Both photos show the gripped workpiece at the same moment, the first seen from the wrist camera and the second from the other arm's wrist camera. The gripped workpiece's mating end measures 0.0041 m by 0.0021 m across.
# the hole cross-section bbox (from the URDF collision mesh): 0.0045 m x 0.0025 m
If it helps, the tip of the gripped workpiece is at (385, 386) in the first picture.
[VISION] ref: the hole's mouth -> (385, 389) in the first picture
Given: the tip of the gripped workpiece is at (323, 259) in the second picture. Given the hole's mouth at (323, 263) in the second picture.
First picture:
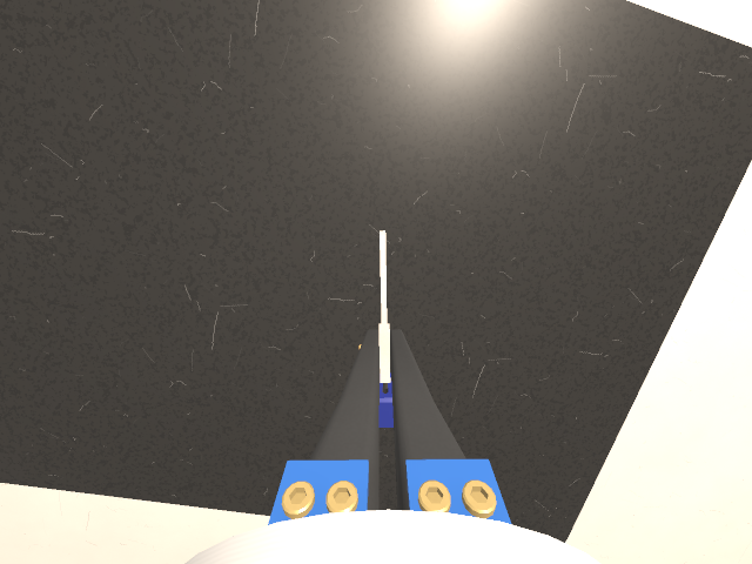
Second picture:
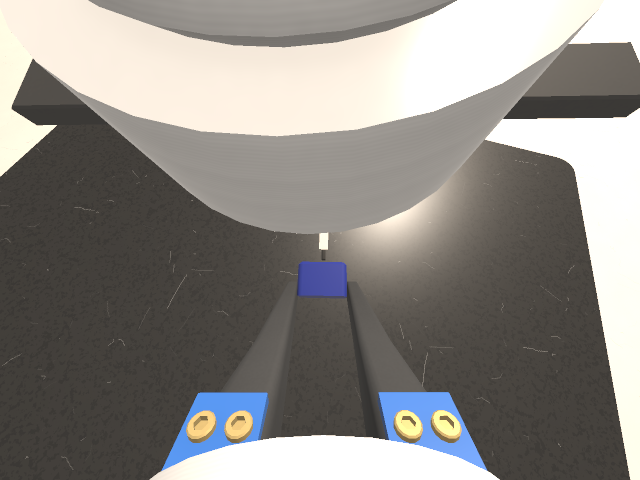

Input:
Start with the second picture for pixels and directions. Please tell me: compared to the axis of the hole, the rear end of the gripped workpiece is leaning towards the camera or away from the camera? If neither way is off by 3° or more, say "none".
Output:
none
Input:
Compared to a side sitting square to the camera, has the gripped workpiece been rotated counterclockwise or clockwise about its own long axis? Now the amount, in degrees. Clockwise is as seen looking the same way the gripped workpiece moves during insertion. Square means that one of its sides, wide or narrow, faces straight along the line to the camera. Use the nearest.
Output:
Unclear from this view: somewhere between 43° clockwise and 15° counterclockwise. I'd look again from closer, or from another side.
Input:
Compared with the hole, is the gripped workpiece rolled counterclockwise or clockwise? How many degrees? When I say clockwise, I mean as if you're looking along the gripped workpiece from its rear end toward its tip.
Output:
Unclear from this view: probably between 25° clockwise and 16° counterclockwise. A closer look or another angle would help.
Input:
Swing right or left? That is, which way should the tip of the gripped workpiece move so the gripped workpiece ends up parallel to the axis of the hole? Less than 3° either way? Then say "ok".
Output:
ok
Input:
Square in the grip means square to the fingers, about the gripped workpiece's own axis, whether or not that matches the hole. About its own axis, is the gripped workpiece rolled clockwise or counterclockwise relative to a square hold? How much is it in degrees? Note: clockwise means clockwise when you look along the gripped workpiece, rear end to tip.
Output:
Can't tell exactly from this view: probably between 21° clockwise and 20° counterclockwise. A closer look or another angle would help.
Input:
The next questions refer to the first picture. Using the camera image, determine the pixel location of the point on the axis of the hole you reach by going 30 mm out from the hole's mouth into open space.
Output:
(384, 332)
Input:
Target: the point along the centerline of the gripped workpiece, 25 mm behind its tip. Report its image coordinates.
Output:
(384, 338)
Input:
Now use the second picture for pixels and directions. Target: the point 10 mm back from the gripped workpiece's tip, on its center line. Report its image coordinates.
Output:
(323, 240)
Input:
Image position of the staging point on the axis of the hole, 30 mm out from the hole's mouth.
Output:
(324, 208)
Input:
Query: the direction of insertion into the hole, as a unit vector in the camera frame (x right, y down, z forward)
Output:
[-0.02, 0.96, -0.28]
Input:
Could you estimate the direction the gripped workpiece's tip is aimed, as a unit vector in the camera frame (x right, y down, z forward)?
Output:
[-0.03, 0.96, -0.28]
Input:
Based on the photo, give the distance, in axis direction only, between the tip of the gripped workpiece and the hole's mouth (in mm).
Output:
2.1
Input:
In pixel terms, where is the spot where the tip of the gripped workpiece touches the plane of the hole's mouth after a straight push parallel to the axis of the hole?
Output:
(323, 263)
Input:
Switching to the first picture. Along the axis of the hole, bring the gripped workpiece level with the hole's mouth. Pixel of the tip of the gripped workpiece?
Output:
(385, 389)
